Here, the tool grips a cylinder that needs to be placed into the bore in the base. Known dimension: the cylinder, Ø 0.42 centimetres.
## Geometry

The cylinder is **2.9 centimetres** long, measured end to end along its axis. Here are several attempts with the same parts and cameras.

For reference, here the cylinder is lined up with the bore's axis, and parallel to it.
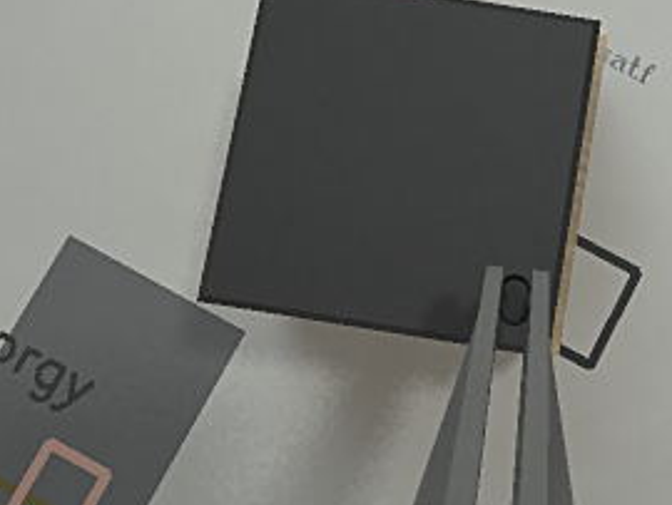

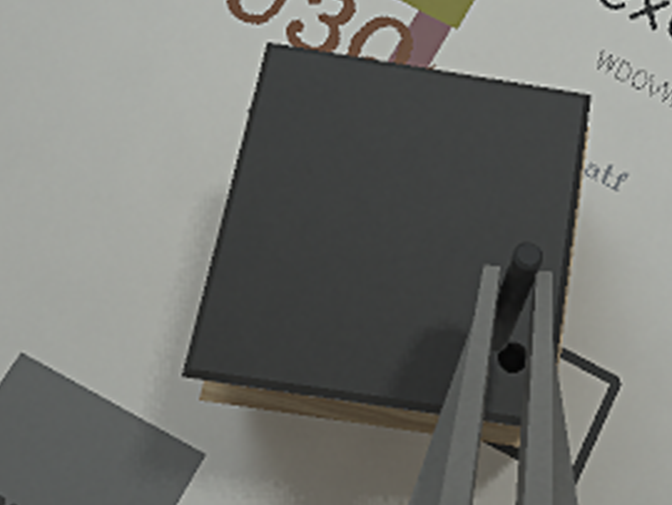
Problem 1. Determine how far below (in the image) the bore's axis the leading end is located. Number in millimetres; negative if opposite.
-2
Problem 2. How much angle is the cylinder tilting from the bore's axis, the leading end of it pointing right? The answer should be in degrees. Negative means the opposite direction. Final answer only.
-6
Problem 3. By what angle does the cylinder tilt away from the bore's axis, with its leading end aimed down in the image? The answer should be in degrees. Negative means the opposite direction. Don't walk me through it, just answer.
19
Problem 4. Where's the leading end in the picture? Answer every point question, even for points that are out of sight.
[495, 340]
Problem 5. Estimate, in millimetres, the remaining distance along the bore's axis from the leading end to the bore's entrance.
Hard to tell from nearly end-on: probably 5 to 23 mm. A side view would help.

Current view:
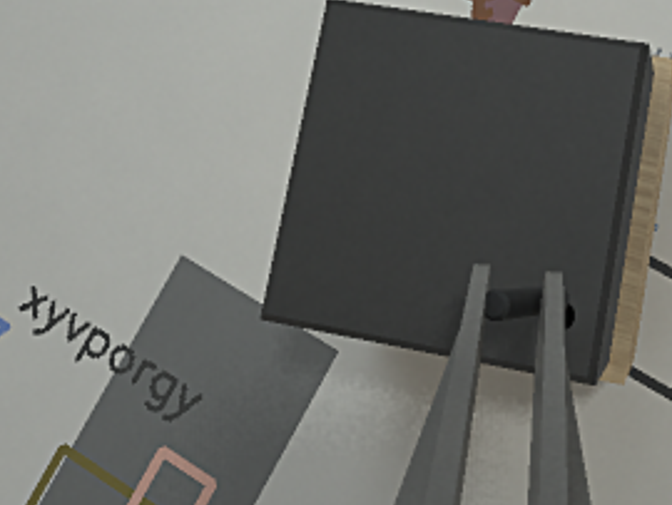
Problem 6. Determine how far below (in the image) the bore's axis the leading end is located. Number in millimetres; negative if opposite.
-3
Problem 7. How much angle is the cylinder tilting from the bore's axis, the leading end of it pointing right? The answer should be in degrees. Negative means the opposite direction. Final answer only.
10
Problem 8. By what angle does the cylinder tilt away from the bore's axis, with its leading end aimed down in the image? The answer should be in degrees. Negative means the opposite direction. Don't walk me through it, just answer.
2
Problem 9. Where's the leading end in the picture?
[557, 299]
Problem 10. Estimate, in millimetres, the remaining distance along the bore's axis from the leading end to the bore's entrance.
Hard to tell from nearly end-on: probably 4 to 22 mm. A side view would help.

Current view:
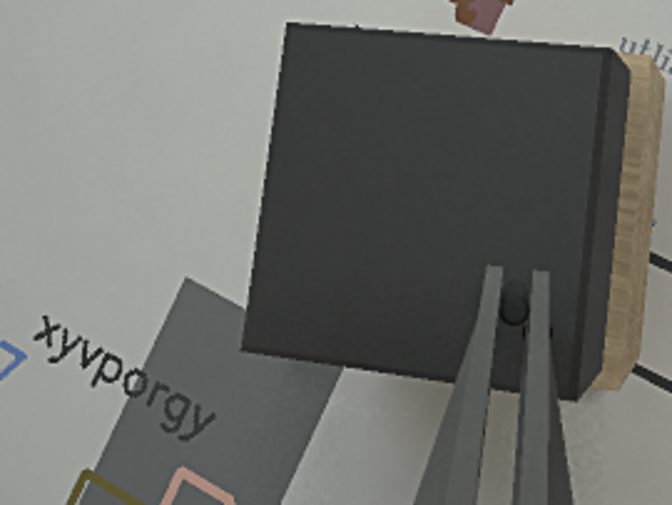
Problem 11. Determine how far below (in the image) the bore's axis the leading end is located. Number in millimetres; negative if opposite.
-7
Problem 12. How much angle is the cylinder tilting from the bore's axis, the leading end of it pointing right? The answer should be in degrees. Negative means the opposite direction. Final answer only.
-12
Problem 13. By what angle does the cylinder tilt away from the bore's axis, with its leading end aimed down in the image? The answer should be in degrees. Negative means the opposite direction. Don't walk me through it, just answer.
1
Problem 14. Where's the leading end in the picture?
[514, 292]
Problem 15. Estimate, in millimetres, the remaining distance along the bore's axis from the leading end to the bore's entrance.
Hard to tell from nearly end-on: probably 1 to 19 mm. A side view would help.

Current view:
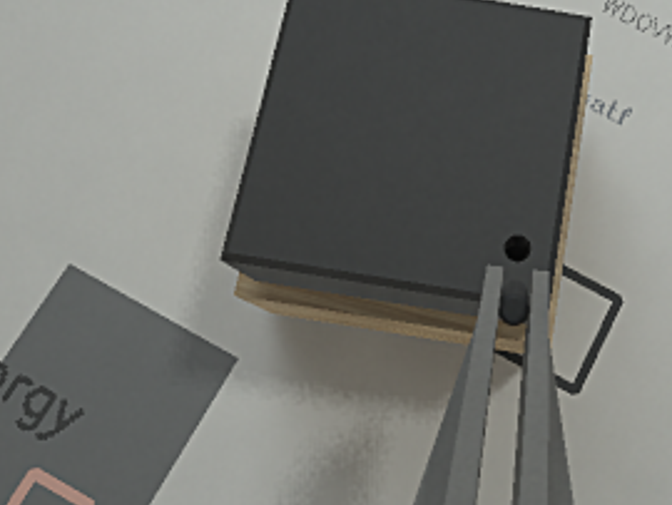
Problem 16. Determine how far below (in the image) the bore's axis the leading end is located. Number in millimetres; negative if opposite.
10
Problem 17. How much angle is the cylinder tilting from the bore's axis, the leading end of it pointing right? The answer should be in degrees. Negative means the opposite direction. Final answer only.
3
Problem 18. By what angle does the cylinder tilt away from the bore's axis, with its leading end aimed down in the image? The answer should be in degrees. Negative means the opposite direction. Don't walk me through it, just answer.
-11
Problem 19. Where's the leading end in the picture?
[514, 292]
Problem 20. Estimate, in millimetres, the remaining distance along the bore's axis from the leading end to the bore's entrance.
Hard to tell from nearly end-on: probably 15 to 35 mm. A side view would help.
